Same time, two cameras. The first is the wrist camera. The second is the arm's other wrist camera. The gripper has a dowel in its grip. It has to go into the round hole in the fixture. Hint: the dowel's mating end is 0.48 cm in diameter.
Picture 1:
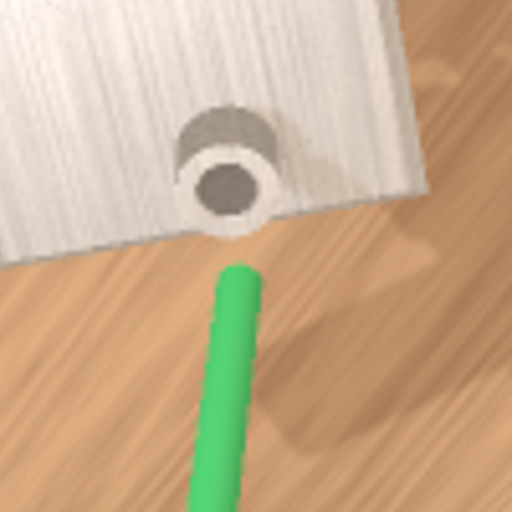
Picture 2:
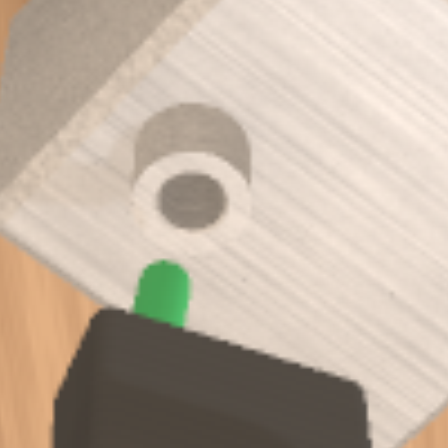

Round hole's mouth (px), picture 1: (227, 191)
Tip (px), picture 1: (240, 279)
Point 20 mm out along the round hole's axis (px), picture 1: (227, 287)
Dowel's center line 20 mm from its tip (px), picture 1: (222, 421)
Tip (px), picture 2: (165, 284)
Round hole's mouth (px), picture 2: (191, 203)
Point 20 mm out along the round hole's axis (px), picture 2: (190, 323)
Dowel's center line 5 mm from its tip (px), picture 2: (160, 305)
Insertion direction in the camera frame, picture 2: [0.05, -0.43, 0.90]
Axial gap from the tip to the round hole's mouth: 15 mm
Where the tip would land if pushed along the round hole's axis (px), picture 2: (167, 196)
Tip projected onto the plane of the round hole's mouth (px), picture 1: (239, 208)
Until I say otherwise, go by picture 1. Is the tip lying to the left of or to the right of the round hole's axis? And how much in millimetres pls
Right, 1 mm
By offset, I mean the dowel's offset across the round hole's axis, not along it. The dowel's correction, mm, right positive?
-1 mm
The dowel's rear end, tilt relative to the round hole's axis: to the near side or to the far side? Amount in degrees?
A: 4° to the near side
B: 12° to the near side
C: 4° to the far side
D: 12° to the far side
D
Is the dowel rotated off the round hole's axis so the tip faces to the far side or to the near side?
Near side
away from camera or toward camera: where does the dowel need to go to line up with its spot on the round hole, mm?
toward camera, 2 mm
